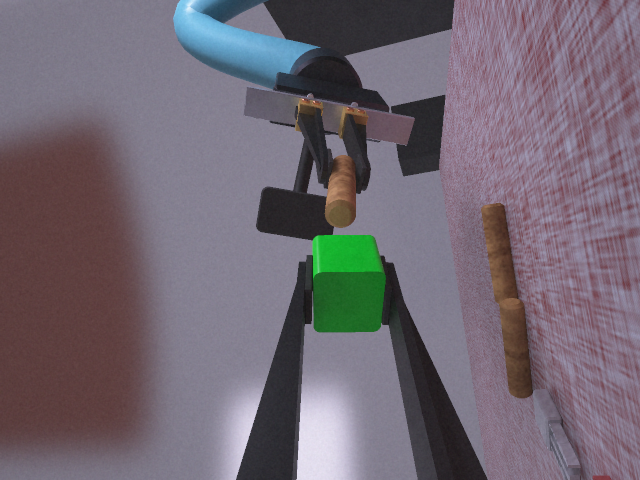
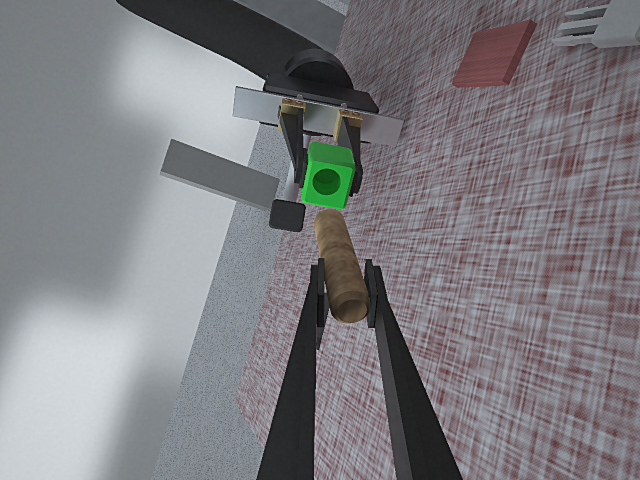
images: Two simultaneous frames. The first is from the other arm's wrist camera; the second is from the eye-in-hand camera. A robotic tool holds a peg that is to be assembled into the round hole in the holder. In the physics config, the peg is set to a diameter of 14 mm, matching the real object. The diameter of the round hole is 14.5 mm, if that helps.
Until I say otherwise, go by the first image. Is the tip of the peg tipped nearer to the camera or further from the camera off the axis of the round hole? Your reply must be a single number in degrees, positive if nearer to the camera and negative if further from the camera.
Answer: 1

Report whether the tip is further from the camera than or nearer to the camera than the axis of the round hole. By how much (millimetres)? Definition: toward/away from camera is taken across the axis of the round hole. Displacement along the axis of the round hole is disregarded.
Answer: Nearer, 6.8 mm

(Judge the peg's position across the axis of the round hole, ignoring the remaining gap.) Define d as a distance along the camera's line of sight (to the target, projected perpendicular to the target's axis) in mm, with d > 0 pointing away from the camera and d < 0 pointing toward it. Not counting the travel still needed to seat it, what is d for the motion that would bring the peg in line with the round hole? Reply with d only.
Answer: 6.8

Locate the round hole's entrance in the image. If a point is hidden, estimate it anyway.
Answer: (340, 264)

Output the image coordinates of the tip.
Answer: (340, 216)

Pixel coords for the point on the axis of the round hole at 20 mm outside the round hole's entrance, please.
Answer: (337, 239)

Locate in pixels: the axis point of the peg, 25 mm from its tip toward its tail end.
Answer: (341, 193)

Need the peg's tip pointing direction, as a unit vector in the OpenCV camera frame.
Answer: [-0.07, 0.50, -0.87]

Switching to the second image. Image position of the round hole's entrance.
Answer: (326, 182)

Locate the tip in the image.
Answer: (328, 220)

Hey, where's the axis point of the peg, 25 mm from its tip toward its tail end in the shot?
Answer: (336, 249)

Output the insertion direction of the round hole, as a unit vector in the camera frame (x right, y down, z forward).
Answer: [-0.01, -0.50, 0.87]

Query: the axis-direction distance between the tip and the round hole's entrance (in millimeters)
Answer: 28.0 mm

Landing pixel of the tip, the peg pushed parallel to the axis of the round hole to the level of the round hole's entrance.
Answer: (327, 195)

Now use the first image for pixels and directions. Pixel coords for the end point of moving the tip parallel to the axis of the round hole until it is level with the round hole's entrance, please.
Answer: (345, 249)
